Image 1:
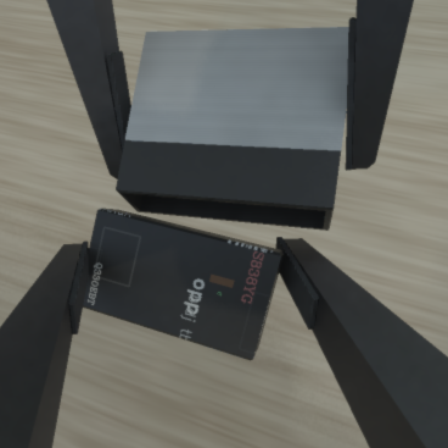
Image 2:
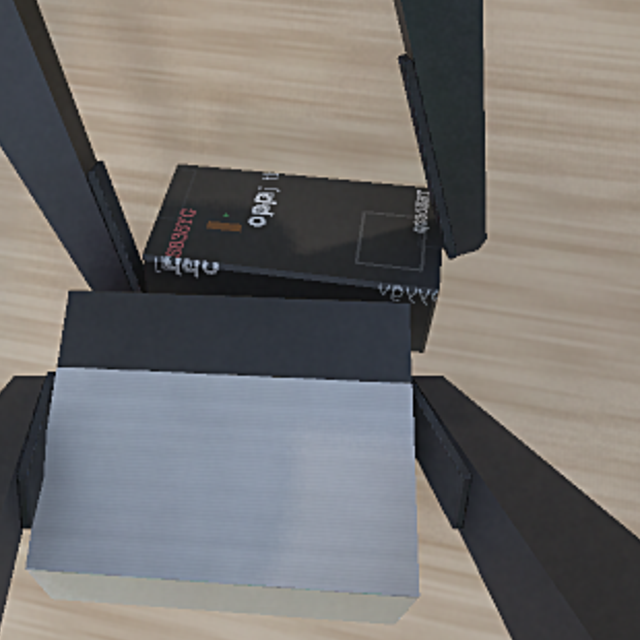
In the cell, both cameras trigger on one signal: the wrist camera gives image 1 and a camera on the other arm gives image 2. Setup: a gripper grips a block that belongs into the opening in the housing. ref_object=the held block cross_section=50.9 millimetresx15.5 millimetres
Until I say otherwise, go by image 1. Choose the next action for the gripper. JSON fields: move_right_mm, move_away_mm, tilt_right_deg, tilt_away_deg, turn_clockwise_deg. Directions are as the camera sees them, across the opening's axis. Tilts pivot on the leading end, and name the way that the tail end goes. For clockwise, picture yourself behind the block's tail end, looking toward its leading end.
{"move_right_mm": 7.5, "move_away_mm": -3.7, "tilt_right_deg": 5, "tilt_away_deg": -16, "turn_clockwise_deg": -2}
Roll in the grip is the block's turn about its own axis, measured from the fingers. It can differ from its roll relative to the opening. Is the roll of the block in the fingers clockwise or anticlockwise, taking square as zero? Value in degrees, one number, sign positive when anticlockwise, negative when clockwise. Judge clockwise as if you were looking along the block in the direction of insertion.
18
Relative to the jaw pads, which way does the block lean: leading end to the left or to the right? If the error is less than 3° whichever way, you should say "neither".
Right
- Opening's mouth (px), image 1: x=222, y=211
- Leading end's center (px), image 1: x=191, y=228
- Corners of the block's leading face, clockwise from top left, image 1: x=101, y=208, x=118, y=209, x=282, y=250, x=279, y=252
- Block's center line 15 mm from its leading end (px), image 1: x=178, y=281
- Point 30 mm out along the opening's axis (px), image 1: x=204, y=321
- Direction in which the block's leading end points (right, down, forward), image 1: [0.22, -0.96, -0.15]
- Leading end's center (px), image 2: x=283, y=306
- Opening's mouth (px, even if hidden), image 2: x=235, y=325
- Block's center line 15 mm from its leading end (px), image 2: x=295, y=251
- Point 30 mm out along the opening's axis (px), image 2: x=244, y=186
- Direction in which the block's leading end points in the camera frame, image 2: [-0.24, 0.75, -0.62]
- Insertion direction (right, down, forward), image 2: [-0.09, 0.90, -0.42]
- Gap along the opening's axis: 5.3 mm
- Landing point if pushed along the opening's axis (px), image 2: x=282, y=332
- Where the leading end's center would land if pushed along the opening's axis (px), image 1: x=194, y=210
